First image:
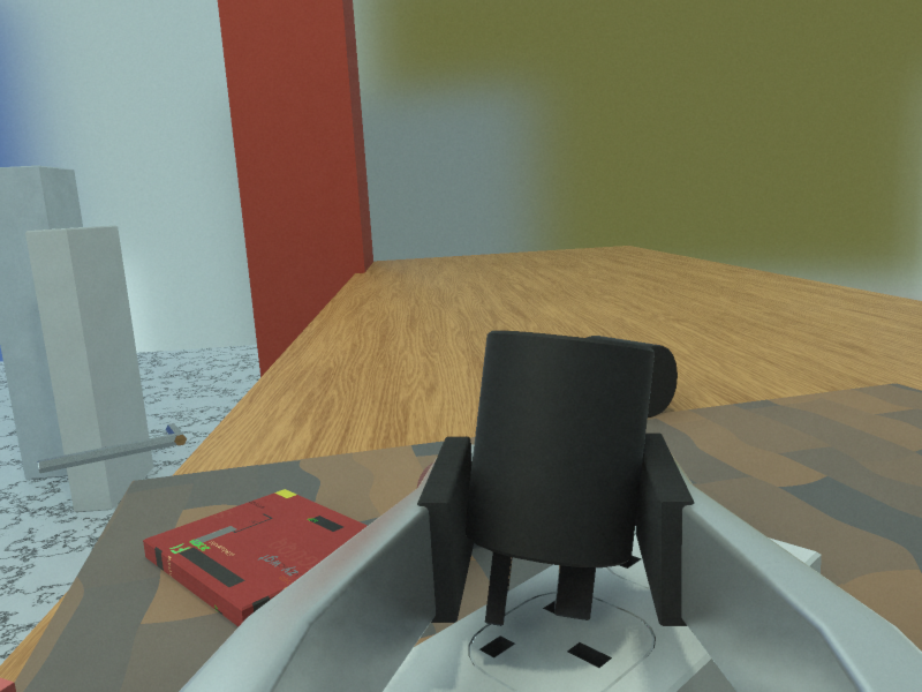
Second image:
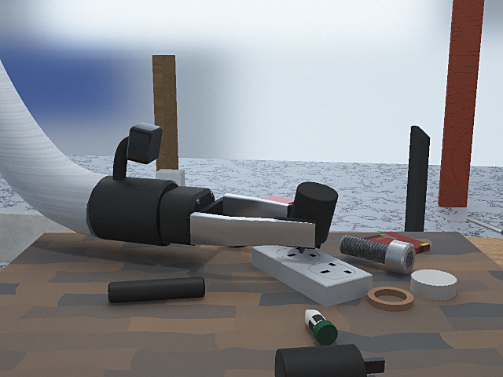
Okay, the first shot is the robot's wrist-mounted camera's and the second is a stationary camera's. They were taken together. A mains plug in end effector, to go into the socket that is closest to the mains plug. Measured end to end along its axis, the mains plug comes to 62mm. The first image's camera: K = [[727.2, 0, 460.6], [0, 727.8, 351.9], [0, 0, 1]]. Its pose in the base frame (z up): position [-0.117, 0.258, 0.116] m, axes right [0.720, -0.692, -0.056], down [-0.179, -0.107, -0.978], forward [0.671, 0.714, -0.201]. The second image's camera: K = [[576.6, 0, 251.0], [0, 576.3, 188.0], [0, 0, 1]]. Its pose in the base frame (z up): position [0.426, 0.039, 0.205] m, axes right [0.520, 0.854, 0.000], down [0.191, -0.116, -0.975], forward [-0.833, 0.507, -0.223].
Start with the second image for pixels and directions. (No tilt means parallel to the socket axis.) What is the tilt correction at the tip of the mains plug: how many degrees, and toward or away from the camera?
11.6° toward the camera

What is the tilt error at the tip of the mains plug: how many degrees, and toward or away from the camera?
11.6° away from the camera

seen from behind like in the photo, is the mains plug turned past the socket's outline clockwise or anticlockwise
anticlockwise

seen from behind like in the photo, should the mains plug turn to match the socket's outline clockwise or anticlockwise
clockwise

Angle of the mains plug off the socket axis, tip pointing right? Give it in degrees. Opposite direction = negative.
-11.0

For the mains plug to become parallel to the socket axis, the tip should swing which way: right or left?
right

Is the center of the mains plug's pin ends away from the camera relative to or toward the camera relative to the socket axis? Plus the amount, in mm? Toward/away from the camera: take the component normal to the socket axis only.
away, 3.8 mm

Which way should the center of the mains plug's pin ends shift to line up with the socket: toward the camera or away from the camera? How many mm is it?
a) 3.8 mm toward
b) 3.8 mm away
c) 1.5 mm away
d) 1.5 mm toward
a

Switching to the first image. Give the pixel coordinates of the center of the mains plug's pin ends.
(538, 610)

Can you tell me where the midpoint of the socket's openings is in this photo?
(561, 641)

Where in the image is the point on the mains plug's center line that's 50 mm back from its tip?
(563, 394)

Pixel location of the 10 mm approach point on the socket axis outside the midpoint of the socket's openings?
(560, 600)

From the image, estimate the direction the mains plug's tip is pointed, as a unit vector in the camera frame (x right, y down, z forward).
[-0.12, 0.99, -0.01]

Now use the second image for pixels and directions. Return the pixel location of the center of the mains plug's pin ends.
(303, 248)

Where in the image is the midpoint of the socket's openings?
(297, 253)

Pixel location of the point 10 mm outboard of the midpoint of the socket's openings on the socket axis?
(298, 243)

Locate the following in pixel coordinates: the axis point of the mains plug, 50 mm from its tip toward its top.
(314, 202)

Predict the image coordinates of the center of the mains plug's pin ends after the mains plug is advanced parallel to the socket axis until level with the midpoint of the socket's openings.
(303, 252)

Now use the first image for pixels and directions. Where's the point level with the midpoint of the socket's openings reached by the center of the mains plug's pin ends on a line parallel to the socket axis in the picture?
(539, 629)
